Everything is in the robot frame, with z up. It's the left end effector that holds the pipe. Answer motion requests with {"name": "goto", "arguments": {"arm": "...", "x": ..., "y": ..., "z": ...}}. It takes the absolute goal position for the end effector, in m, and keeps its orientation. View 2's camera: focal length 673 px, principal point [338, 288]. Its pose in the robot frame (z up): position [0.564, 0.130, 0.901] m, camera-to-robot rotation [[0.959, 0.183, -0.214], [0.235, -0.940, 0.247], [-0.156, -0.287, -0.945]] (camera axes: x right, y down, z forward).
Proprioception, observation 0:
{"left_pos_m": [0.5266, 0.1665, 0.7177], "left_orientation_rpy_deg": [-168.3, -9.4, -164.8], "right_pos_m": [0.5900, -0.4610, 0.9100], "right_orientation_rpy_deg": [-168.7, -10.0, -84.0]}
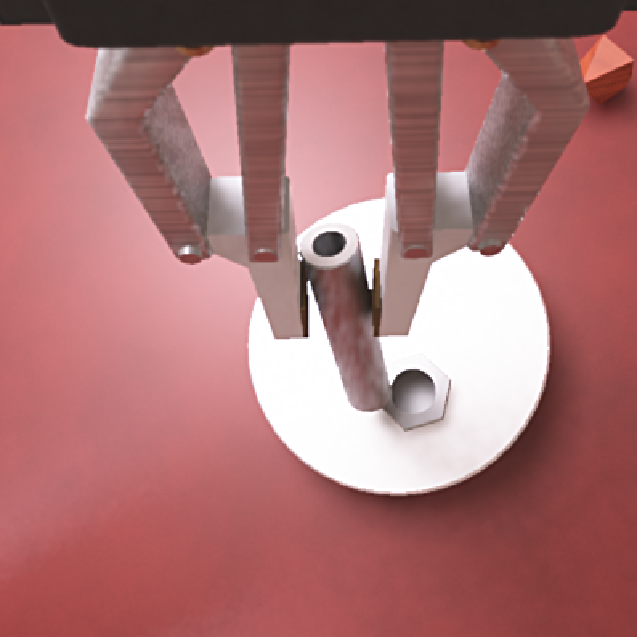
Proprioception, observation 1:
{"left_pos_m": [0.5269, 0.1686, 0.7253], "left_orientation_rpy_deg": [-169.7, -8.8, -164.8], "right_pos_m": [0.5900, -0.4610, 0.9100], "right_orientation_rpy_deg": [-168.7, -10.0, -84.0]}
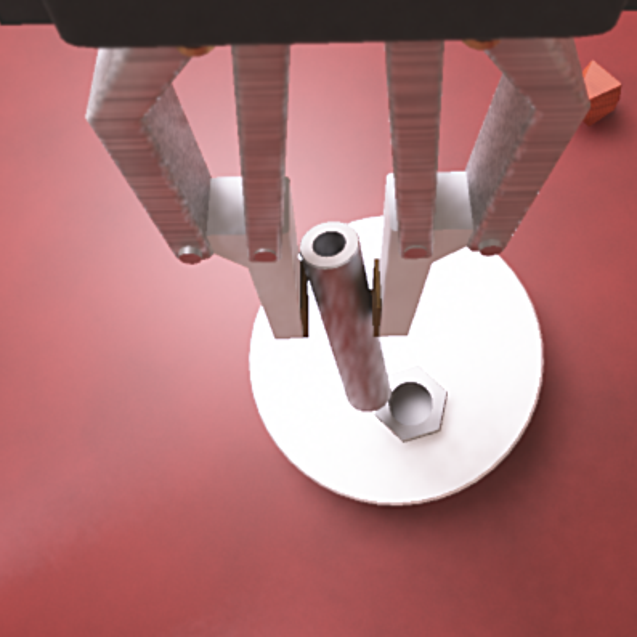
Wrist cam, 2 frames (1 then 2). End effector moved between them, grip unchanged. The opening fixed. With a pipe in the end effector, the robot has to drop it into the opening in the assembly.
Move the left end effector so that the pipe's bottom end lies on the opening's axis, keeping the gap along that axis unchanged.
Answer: {"name": "goto", "arguments": {"arm": "left", "x": 0.5398, "y": 0.1701, "z": 0.7253}}

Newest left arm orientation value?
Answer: [-169.7, -8.8, -164.8]
